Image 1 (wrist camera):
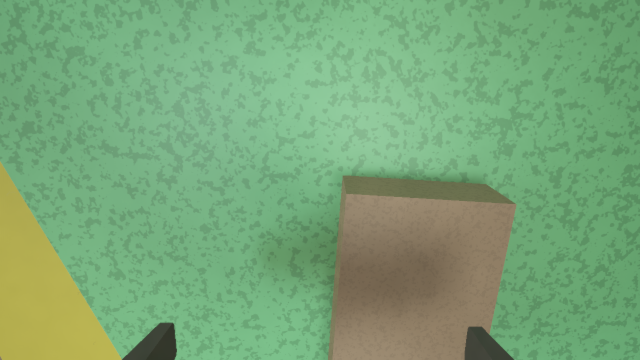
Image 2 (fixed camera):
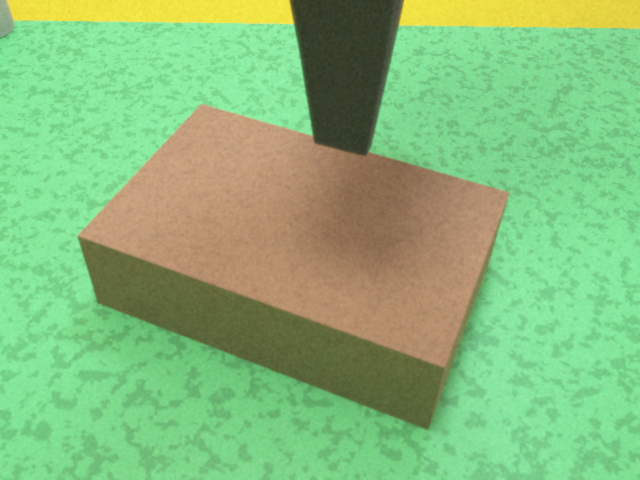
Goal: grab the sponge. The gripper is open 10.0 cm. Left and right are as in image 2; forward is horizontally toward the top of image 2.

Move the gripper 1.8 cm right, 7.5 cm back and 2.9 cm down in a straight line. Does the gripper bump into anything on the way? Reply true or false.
false
